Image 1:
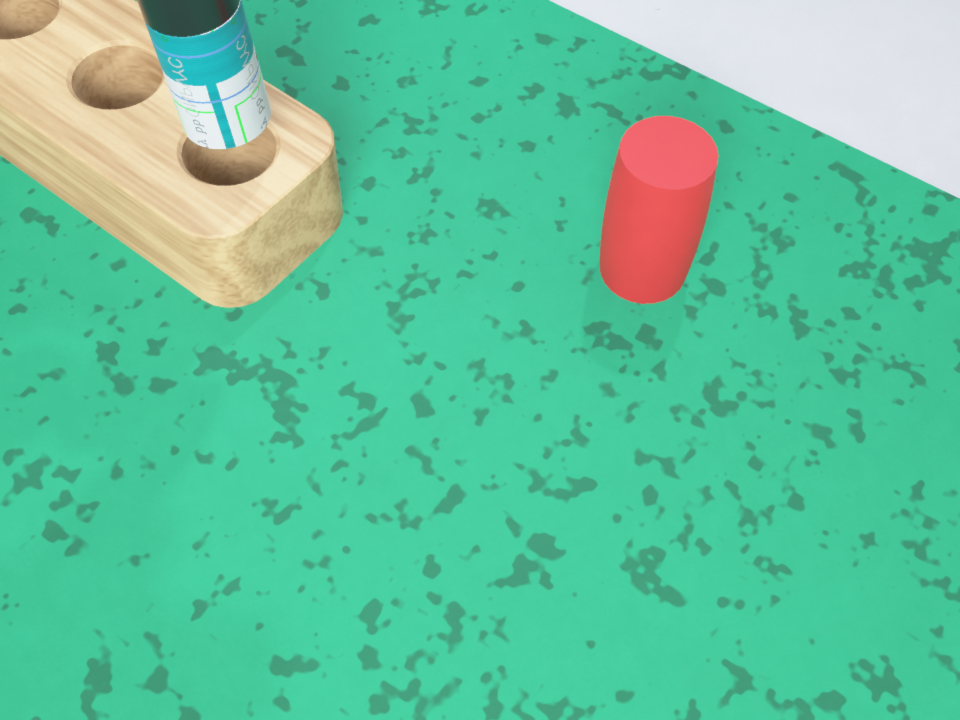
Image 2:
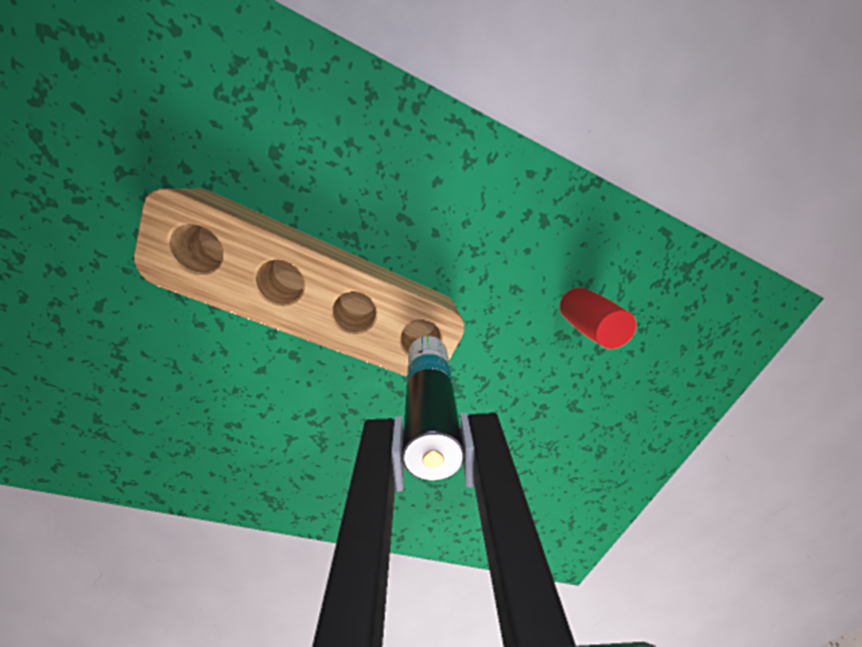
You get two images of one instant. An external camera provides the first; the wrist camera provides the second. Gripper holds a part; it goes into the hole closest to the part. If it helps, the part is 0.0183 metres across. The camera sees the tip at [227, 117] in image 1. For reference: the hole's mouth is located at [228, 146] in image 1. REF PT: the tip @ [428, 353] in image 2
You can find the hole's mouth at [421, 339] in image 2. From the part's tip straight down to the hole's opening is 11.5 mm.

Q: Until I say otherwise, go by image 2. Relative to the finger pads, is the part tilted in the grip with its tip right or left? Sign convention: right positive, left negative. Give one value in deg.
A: 0

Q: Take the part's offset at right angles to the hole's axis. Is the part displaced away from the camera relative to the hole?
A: Yes

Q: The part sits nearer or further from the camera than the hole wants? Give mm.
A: Further, 2.5 mm.

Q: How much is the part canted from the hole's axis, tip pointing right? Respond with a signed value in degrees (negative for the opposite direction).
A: 4

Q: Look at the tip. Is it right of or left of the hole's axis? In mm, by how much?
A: right, 2.0 mm

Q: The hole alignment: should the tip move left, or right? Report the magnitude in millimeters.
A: left, 2.0 mm

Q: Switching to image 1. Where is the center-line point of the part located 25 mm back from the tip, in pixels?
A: [197, 22]

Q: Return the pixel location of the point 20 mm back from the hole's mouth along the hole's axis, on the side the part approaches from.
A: [212, 78]

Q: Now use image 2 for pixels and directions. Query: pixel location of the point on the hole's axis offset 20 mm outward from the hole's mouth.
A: [424, 358]

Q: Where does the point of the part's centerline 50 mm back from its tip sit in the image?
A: [431, 423]

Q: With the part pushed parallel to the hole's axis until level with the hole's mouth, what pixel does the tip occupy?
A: [425, 342]

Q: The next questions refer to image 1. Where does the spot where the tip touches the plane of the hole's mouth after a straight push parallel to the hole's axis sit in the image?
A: [235, 156]

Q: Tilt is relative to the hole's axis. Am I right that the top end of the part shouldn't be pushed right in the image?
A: No

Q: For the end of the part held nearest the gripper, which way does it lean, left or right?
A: left
